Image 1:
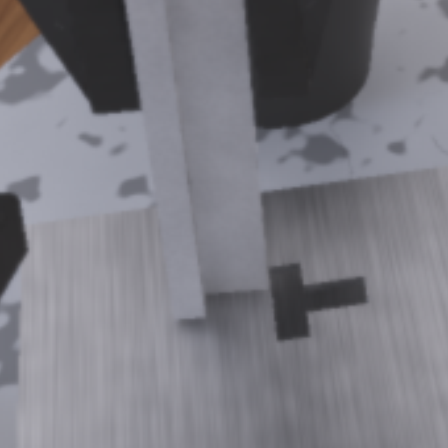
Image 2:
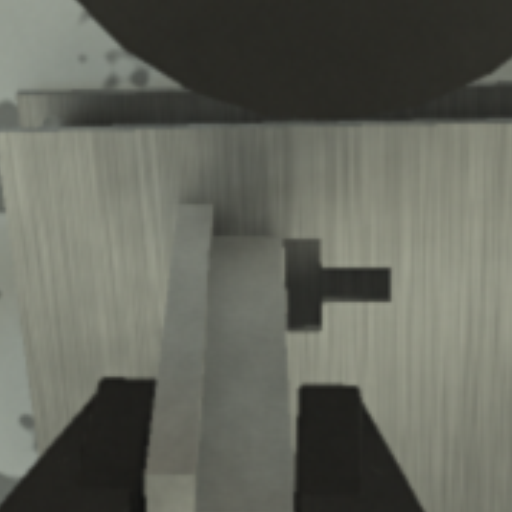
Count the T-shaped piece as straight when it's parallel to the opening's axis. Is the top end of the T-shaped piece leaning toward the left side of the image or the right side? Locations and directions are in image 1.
Right side
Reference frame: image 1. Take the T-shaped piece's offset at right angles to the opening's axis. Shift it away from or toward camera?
Toward
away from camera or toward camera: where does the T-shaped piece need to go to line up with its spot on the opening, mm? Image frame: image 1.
toward camera, 6.0 mm
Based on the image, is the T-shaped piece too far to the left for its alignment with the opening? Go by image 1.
Yes
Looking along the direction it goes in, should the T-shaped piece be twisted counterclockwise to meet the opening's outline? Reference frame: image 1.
Yes.
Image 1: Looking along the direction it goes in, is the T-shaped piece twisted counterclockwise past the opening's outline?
No.
